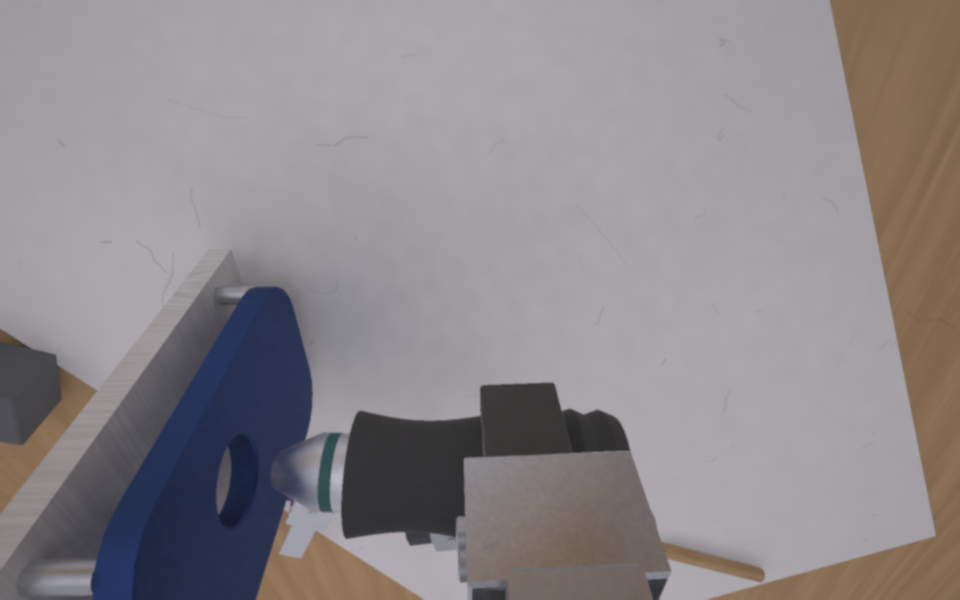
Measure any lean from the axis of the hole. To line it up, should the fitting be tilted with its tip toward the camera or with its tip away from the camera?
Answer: Tilt it 3° with its tip away from the camera.
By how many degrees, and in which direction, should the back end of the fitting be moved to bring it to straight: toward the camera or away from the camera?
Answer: 3°, toward the camera
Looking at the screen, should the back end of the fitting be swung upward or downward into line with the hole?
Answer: upward
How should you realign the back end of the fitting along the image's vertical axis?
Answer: Tilt it up
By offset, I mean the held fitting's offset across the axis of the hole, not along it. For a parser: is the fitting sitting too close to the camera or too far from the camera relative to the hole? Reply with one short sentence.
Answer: It is too far from the camera.
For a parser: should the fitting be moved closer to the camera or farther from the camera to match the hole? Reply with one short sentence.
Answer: It should be moved closer to the camera.
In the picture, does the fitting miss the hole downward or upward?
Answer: It misses upward in the picture.
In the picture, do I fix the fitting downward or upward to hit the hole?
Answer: Fix it downward in the picture.
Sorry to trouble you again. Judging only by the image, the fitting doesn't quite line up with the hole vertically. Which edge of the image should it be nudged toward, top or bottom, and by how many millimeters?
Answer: Bottom, 1.9 mm
